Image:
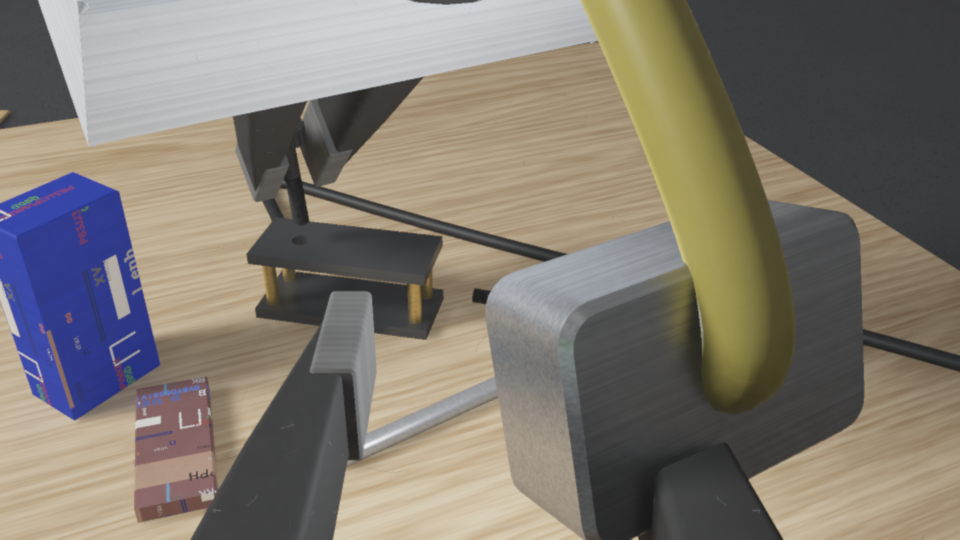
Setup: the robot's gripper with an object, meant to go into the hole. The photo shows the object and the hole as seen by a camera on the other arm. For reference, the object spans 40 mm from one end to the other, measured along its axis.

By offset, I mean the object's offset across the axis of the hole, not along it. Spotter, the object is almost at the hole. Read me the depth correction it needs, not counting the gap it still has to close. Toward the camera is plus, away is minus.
-2.5 mm
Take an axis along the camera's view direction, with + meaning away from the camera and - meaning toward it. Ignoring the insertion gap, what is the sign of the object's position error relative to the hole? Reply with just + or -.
-
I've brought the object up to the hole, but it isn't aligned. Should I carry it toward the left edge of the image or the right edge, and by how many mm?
The left edge, 1.0 mm
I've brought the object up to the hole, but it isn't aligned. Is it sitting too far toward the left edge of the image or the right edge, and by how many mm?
The right edge, 1.0 mm
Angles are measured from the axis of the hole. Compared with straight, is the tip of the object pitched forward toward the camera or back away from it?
The tip is pitched back away from the camera.
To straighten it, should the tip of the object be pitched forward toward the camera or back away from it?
The tip should be pitched forward toward the camera.
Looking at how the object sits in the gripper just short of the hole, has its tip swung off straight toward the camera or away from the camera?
Its tip has swung 7° away from the camera.
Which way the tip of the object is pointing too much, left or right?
It points too much to the right.
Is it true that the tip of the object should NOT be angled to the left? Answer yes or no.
no
